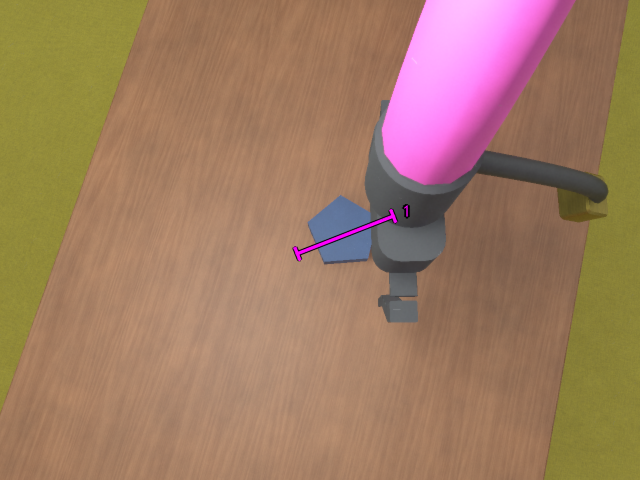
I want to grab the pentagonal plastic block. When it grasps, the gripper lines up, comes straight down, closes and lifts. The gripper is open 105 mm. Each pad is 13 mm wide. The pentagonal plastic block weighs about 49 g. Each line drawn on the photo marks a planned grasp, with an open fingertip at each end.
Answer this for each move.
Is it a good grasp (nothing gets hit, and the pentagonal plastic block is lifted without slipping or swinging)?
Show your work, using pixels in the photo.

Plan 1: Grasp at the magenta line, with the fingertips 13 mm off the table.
Open fingertips: (297, 253) and (393, 216)
Way in: clear.
The fingers overlap it by 3 mm from their tips.
Width at the pads: 67 mm
Once gripped, the pads press on it head-on.
Weight: about 49 g
Center of mass: (343, 232), 4 mm horizontally from the middle of where it's gripped
The pads can hold that.
Answer: Yes.
